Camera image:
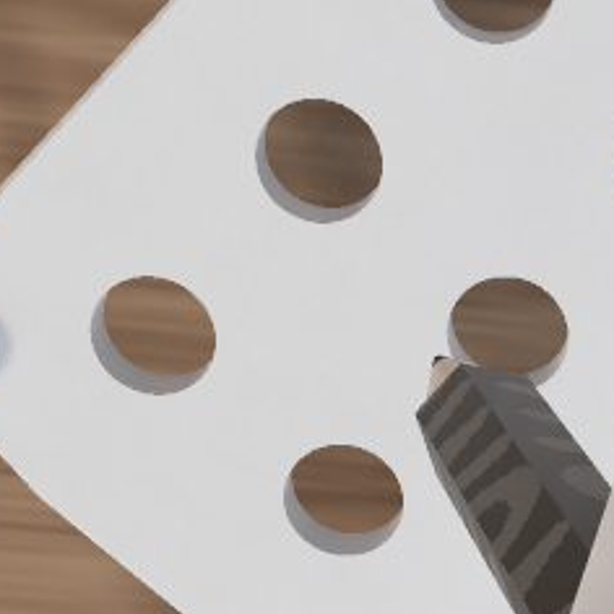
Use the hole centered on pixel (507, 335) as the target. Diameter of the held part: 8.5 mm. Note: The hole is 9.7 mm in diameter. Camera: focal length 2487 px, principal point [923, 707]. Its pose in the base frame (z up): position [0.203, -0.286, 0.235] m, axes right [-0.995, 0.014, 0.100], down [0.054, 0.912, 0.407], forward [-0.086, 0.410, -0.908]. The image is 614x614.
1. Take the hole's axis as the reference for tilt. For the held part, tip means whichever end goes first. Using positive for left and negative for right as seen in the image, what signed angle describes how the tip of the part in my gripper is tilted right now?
13°
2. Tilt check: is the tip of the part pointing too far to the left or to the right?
left
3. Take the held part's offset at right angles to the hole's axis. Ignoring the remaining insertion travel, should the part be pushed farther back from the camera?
Yes.
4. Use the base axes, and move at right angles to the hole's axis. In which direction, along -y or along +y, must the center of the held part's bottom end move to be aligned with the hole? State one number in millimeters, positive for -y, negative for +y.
-7
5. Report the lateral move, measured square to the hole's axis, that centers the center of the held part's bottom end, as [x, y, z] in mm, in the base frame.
[-2.6, 6.7, 0.0]
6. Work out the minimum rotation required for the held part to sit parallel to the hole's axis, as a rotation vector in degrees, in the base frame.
[0, 14, 0]
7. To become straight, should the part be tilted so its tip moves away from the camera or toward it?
It should be tilted so its tip moves toward the camera.
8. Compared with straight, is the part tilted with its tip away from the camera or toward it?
It's tilted with its tip away from the camera.
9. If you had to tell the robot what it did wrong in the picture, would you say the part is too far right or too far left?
I'd say it's too far left.
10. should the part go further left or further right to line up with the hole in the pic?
further right
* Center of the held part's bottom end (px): [439, 361]
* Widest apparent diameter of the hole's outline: 123 px
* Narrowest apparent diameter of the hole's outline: 115 px
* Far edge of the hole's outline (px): [494, 391]
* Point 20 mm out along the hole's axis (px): [493, 409]
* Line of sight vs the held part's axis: 18°
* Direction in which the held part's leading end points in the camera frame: [-0.34, -0.38, 0.86]
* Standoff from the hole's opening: 30 mm
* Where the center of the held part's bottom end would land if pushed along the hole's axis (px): [468, 255]
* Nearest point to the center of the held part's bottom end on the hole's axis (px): [485, 452]
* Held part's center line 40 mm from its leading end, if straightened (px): [382, 569]
